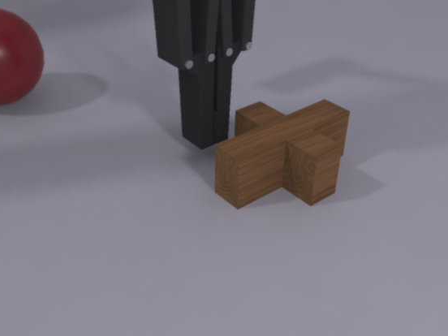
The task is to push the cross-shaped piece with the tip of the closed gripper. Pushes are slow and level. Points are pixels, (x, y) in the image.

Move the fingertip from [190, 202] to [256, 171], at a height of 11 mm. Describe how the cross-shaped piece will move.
It slides along with almost no turn.
